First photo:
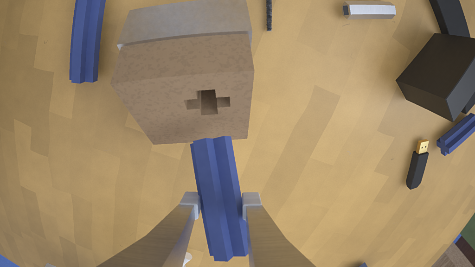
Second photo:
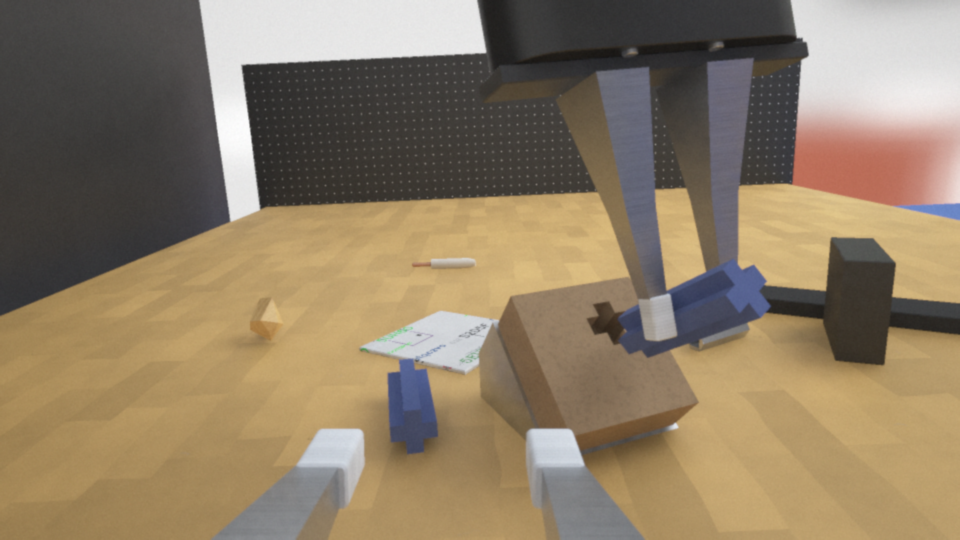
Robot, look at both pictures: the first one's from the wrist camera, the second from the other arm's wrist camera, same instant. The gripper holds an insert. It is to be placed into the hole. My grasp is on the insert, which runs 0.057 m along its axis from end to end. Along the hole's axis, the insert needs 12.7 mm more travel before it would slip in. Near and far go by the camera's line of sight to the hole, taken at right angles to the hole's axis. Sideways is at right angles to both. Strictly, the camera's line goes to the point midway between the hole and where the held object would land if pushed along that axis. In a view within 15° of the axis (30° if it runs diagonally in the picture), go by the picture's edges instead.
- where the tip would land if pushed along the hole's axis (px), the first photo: (209, 117)
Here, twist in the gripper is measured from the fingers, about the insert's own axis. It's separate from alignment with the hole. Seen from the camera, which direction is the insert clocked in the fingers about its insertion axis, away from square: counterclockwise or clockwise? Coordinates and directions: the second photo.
counterclockwise
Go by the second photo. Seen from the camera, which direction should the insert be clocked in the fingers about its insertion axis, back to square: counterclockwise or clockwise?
clockwise
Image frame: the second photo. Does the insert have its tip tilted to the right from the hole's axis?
no
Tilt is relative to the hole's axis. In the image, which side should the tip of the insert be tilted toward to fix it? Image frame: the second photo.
Right
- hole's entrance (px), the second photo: (611, 322)
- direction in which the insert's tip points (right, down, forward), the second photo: [-0.40, 0.34, 0.85]
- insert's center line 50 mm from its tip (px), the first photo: (227, 240)
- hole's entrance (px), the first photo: (207, 103)
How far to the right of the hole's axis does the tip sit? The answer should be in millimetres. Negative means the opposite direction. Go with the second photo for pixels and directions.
11.0
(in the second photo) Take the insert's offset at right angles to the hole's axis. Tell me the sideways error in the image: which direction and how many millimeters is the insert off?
Right, 11.0 mm
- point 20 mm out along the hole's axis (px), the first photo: (208, 143)
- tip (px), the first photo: (210, 140)
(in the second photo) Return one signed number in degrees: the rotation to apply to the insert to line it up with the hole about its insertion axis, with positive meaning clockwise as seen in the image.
27
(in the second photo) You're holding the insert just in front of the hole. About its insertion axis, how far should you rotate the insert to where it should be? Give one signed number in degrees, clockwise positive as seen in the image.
+27°
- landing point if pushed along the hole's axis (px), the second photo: (624, 349)
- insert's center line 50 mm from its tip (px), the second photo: (730, 295)
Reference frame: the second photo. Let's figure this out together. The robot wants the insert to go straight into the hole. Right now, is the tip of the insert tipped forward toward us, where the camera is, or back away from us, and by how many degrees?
Back away from us, 5 degrees.
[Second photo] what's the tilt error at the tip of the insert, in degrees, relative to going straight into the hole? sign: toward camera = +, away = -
-5°
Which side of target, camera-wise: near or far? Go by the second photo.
Near.
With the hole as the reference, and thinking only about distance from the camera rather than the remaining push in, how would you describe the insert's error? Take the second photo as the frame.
Closer to the camera than the target
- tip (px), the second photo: (637, 333)
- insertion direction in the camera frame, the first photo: [-0.07, -0.90, 0.44]
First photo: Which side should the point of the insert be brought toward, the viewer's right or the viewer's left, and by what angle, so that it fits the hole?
The viewer's right, 7°
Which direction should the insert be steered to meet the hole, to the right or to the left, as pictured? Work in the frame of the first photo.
It should be steered to the left.
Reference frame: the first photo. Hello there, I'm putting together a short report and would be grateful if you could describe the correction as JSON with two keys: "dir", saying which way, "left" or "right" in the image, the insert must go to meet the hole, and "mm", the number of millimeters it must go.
{"dir": "left", "mm": 0.8}
